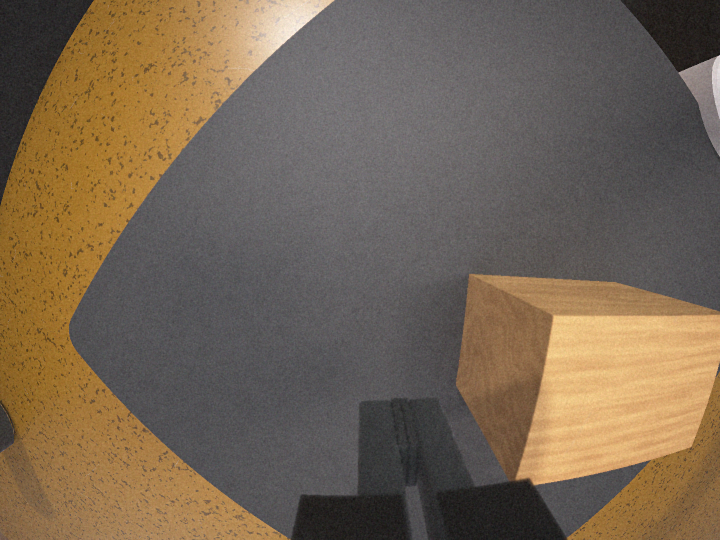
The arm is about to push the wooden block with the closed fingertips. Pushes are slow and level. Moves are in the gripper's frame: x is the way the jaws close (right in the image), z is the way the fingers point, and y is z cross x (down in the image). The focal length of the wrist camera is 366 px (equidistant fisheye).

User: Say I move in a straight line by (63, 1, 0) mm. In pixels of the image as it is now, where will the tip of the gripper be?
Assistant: (575, 398)

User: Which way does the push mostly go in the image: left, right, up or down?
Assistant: right

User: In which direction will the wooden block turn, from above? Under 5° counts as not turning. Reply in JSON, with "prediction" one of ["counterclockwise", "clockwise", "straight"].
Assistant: {"prediction": "straight"}

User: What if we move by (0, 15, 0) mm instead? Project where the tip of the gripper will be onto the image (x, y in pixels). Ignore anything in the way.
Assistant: (398, 453)

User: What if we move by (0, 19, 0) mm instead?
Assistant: (397, 464)

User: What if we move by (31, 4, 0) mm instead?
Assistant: (491, 420)

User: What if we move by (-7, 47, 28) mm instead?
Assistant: (373, 475)
